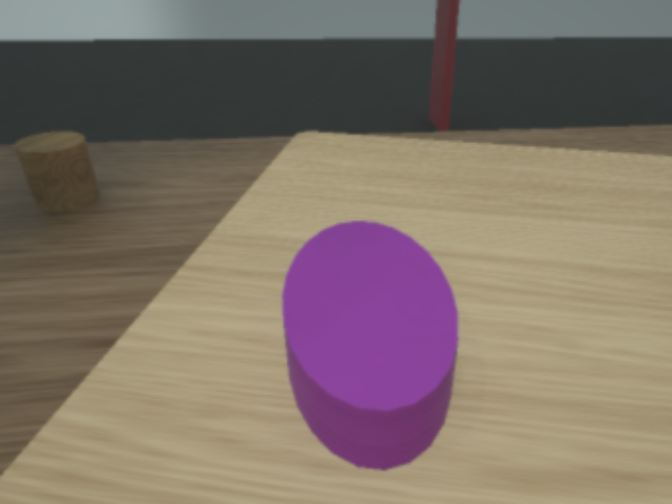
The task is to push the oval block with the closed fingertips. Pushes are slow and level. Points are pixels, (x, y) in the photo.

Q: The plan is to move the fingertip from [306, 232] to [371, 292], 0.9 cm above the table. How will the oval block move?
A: It slides, and turns clockwise by about 10° (seen from above).
